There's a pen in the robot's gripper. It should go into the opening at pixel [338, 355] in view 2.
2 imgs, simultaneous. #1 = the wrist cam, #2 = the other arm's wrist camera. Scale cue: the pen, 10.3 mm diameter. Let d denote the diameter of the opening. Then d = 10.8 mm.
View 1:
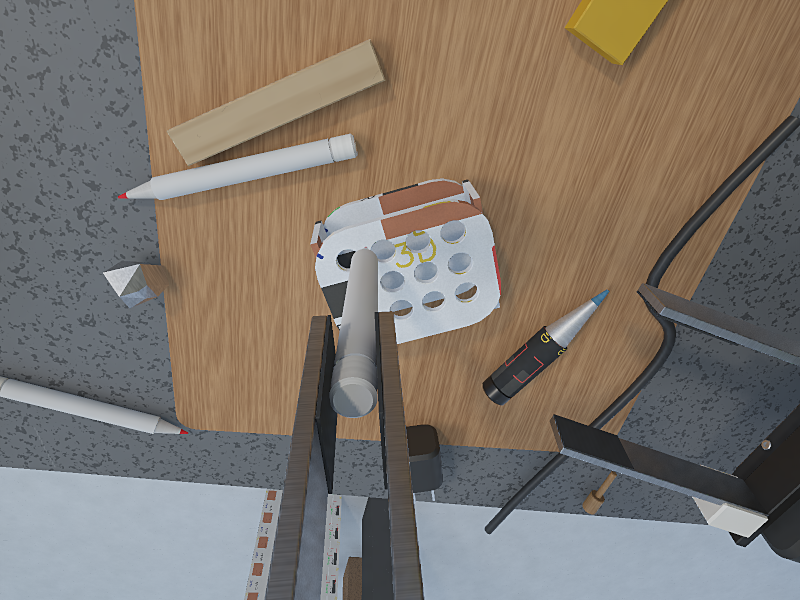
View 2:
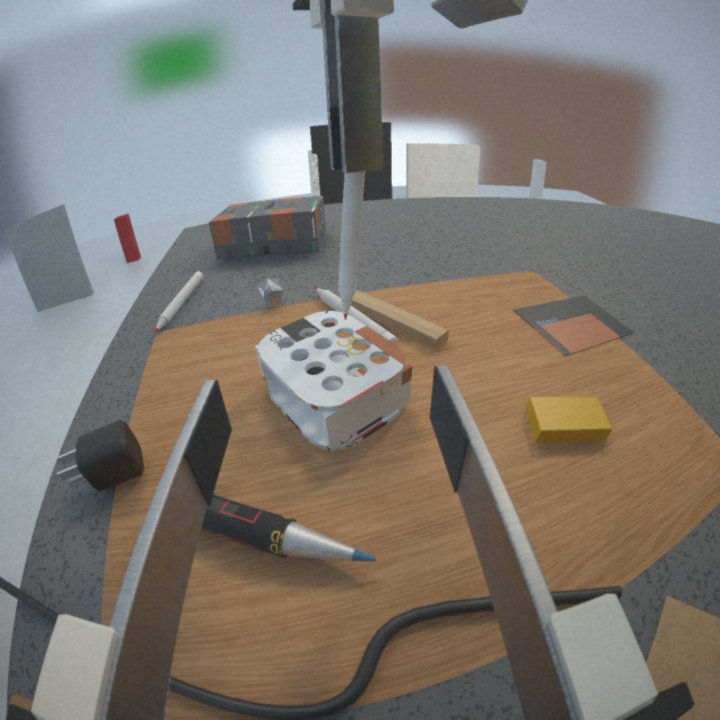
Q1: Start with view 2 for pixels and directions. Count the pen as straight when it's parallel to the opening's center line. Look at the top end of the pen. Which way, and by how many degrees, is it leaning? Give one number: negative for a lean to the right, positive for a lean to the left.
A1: -7°
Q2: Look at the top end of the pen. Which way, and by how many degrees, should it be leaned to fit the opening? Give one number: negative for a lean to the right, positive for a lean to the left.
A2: +7°
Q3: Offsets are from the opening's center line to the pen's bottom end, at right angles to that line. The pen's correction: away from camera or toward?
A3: Toward the camera.
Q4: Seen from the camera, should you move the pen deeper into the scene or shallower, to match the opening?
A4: Shallower
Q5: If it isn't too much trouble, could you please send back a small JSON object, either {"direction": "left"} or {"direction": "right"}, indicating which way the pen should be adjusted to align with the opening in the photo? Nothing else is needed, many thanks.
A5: {"direction": "left"}
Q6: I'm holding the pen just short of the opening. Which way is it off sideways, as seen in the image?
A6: Right.
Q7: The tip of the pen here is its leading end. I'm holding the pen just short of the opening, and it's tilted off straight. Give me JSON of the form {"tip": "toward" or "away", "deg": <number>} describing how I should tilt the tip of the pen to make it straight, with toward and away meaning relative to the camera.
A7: {"tip": "away", "deg": 4}
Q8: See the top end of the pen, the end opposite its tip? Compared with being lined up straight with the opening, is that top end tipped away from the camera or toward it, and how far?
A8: Away from the camera, 4 degrees.
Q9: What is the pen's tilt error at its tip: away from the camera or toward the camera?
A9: The tip is off by 4° toward the camera.
